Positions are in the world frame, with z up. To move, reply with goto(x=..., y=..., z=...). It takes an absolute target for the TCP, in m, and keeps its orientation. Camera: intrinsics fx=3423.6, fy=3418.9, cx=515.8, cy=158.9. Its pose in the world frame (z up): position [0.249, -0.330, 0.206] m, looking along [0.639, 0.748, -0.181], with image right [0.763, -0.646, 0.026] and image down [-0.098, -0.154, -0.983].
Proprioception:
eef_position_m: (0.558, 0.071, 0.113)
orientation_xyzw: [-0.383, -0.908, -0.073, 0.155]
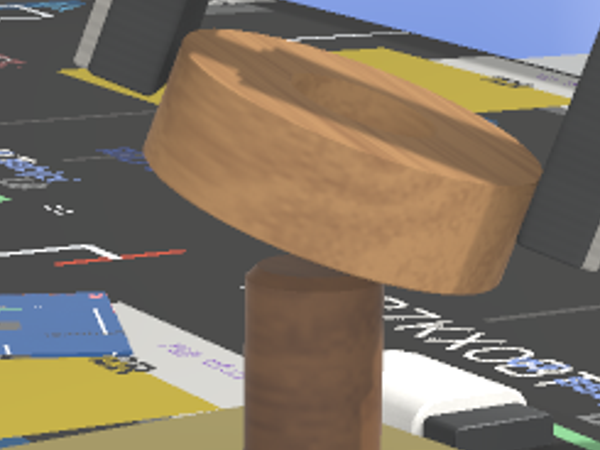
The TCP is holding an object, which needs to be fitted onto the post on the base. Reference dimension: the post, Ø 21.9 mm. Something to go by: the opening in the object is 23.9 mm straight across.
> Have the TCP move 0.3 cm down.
goto(x=0.558, y=0.071, z=0.110)

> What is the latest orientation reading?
[-0.383, -0.908, -0.073, 0.155]
